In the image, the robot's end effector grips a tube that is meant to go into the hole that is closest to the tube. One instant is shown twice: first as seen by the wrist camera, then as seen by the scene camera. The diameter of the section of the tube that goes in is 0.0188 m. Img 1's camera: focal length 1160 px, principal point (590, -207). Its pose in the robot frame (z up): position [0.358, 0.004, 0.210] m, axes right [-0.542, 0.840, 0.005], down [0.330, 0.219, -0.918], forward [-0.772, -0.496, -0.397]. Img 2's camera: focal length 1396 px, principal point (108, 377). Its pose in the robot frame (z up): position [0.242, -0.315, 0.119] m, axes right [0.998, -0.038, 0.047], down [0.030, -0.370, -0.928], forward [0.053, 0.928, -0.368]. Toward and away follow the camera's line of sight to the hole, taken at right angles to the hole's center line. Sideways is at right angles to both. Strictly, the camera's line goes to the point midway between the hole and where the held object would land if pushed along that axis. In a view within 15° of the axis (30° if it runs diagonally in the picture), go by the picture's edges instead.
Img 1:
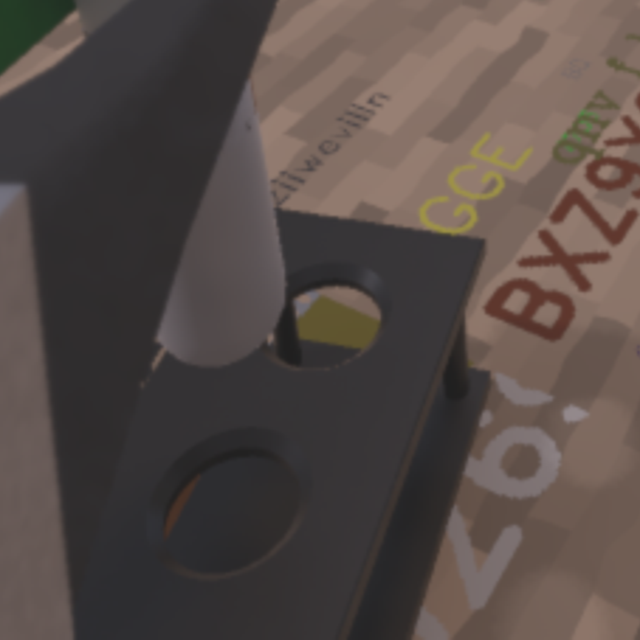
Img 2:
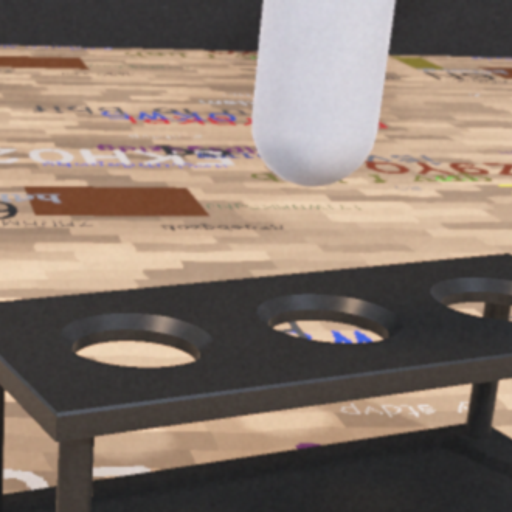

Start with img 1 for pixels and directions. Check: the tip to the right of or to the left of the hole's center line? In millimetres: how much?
3.2 mm right
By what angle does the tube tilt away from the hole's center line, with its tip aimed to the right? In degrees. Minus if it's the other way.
+1
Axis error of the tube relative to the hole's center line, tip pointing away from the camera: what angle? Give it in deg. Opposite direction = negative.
-1
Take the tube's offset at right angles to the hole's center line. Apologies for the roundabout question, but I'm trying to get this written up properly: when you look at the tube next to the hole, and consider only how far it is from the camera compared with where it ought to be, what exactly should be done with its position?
Move it closer to the camera
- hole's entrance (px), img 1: (230, 498)
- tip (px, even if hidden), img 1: (227, 341)
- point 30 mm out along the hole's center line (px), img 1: (205, 351)
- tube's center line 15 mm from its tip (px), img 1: (212, 263)
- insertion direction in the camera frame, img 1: [-0.01, 0.92, 0.40]
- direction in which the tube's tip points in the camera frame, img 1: [0.03, 0.92, 0.39]
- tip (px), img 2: (307, 183)
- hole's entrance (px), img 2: (329, 317)
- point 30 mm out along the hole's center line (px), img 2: (350, 133)
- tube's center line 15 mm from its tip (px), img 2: (318, 85)
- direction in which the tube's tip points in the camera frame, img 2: [-0.06, 0.92, 0.40]
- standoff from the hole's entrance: 22.9 mm
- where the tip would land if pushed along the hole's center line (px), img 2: (292, 324)
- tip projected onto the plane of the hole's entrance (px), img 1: (245, 449)
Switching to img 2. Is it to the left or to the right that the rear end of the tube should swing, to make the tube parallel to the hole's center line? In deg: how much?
1° left
